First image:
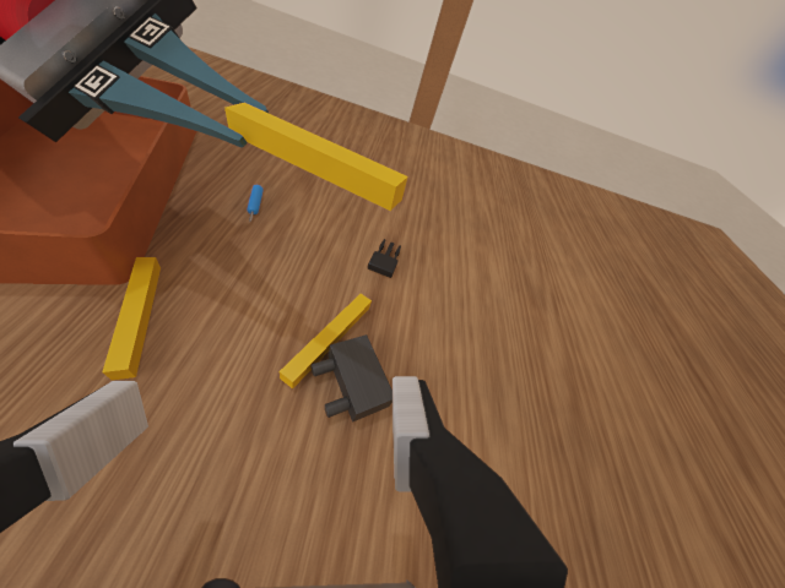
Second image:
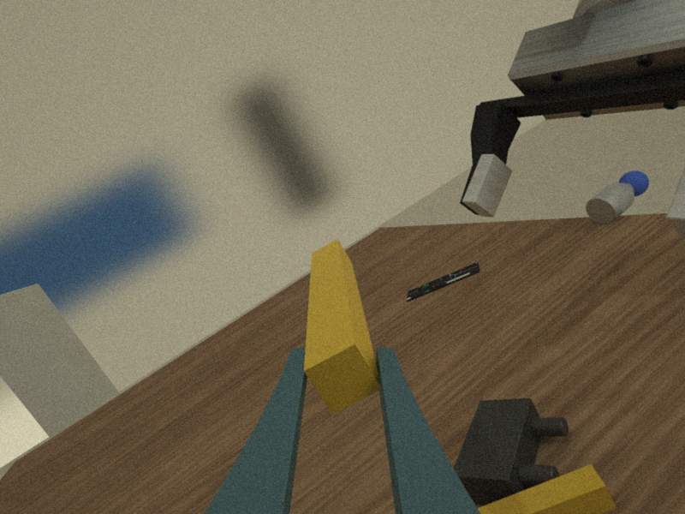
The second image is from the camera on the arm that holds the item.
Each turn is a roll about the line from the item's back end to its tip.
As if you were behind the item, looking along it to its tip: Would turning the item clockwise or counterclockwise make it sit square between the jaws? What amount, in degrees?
clockwise, 29.0°
